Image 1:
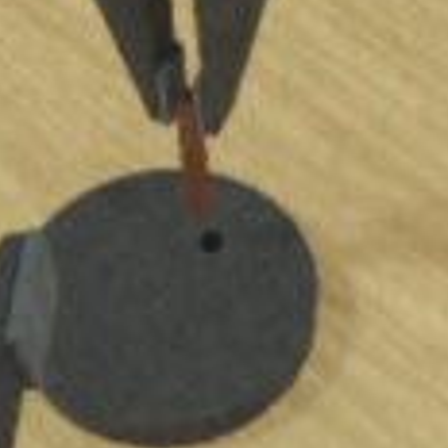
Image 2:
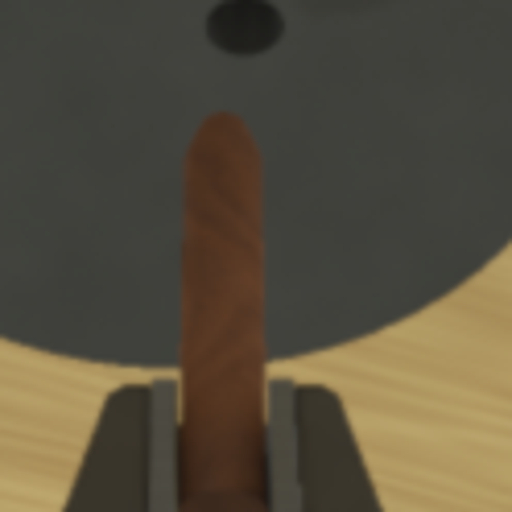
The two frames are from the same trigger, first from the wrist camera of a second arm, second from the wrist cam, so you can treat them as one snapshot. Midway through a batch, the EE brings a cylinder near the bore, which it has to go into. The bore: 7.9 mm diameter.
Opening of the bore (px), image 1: (210,241)
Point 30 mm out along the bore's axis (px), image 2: (248,262)

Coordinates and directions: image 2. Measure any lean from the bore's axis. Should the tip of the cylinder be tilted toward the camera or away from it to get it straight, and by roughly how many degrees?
Toward the camera, 4°

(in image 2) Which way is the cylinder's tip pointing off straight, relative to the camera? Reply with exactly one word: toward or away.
away
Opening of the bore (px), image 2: (244,26)
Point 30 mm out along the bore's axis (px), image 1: (203,176)
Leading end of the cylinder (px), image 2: (222,130)
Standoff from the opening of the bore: 13 mm
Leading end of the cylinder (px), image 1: (199,214)
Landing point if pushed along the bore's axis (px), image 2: (222,32)

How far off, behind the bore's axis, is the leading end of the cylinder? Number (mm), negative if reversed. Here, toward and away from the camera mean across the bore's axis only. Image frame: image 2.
+1
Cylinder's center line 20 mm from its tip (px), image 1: (194,164)
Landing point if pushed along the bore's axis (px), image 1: (202,241)

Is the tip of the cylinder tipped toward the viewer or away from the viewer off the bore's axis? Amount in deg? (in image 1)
4° toward

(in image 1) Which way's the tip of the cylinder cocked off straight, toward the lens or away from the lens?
Toward
